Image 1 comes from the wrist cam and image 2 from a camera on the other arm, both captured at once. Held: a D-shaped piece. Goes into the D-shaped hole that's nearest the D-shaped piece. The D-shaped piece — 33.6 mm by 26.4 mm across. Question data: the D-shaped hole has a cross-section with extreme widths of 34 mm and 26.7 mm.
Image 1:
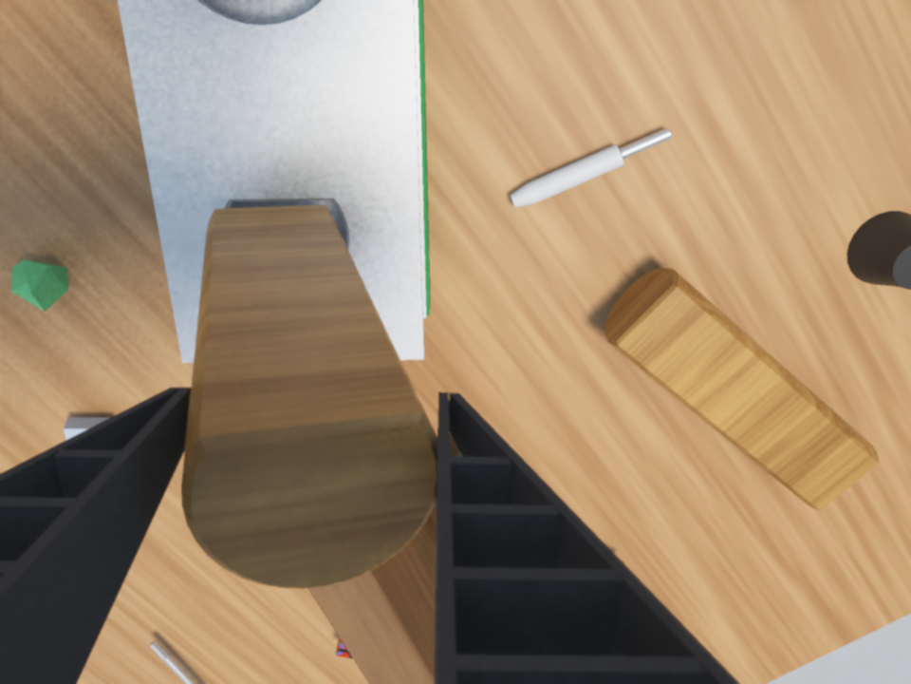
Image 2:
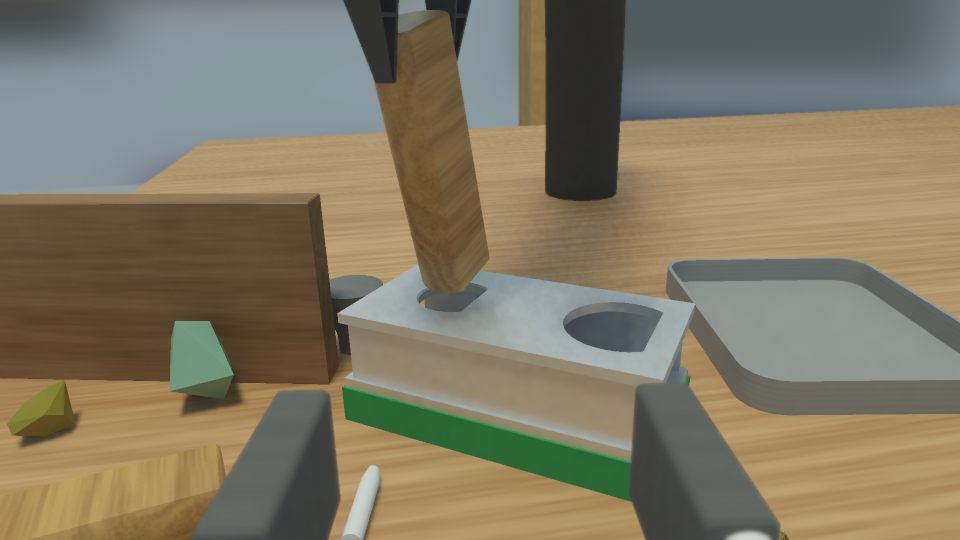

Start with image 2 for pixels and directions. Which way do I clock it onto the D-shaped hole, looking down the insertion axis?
Counterclockwise
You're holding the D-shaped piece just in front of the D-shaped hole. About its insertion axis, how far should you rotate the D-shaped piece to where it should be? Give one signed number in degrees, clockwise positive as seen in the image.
-2°
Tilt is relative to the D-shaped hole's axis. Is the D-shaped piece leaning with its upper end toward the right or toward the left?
Its upper end is leaning toward the left.
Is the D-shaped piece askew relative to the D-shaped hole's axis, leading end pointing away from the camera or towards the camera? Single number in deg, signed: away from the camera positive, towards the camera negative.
13
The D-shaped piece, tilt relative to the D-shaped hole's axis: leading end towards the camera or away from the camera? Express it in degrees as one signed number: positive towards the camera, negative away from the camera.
-13
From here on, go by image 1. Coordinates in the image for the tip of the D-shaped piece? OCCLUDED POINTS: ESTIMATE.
[273, 241]
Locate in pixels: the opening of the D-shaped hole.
[285, 236]
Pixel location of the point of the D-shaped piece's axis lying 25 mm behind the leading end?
[279, 272]
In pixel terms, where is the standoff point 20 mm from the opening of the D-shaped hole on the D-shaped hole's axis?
[269, 258]
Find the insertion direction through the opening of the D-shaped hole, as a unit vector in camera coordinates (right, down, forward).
[-0.02, -0.40, 0.91]
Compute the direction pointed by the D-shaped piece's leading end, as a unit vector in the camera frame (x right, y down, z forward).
[-0.27, -0.40, 0.87]
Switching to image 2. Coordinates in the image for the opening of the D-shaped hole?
[454, 296]
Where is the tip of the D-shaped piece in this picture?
[458, 273]
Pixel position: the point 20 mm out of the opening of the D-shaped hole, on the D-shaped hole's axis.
[453, 255]
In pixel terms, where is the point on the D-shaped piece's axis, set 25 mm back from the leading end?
[448, 227]
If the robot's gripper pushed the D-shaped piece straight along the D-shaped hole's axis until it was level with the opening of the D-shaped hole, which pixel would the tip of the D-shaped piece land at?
[459, 296]
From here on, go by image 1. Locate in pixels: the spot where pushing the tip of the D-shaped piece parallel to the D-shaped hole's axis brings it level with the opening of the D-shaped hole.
[281, 229]
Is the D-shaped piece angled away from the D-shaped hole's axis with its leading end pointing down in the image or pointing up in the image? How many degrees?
1° up
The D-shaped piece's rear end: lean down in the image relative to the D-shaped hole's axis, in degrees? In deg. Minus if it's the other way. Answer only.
1
